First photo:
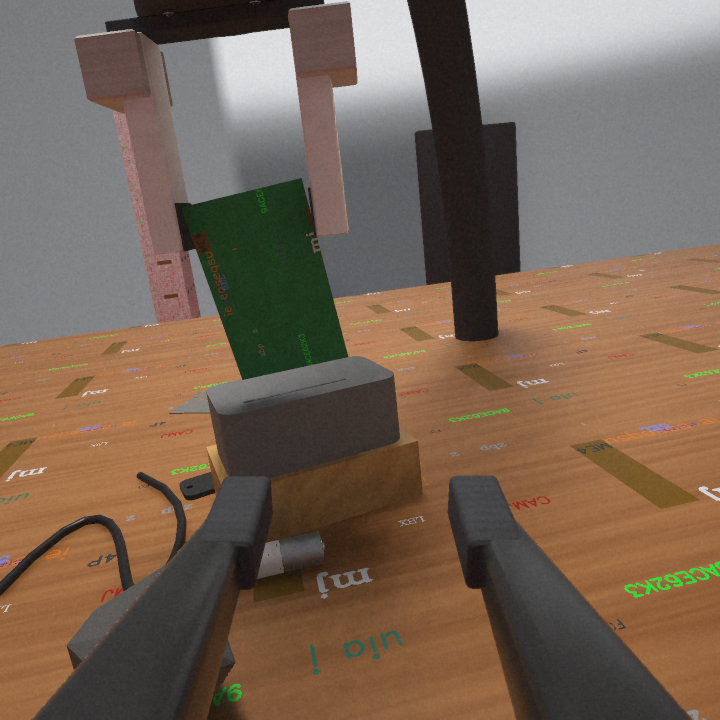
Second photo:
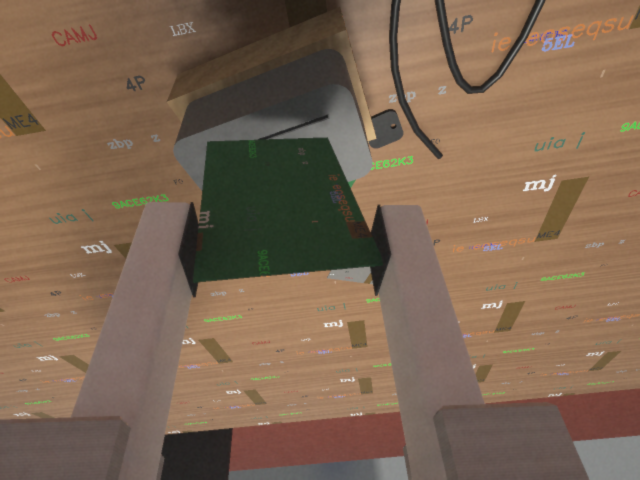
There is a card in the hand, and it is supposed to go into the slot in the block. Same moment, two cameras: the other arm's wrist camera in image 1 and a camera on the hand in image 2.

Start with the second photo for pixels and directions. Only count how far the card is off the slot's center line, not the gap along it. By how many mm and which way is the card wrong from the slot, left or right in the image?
2.8 mm left

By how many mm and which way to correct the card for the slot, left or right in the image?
2.8 mm right

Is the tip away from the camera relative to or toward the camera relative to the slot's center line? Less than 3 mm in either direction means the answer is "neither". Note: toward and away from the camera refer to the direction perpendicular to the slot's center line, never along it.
toward

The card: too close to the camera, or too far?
Too close

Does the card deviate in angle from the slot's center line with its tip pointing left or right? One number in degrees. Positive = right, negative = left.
-6

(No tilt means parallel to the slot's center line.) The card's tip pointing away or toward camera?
away

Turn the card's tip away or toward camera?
toward

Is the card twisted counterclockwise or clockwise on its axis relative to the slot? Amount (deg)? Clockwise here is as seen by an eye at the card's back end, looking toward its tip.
clockwise, 23°

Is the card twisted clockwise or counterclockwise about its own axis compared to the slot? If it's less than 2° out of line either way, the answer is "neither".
clockwise
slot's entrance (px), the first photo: x=295, y=390
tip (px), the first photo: x=295, y=368
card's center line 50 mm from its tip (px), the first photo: x=265, y=272
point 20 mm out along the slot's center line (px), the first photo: x=290, y=352
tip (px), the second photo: x=269, y=139
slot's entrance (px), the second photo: x=275, y=135
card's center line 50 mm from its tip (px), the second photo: x=280, y=201
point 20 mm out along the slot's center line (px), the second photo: x=274, y=160
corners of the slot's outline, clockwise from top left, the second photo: x=226, y=150, x=326, y=115, x=327, y=118, x=227, y=153
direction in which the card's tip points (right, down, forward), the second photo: [-0.17, -0.64, 0.75]
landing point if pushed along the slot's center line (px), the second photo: x=269, y=123
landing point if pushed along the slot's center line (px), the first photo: x=298, y=394

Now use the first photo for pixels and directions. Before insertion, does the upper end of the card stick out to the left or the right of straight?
left
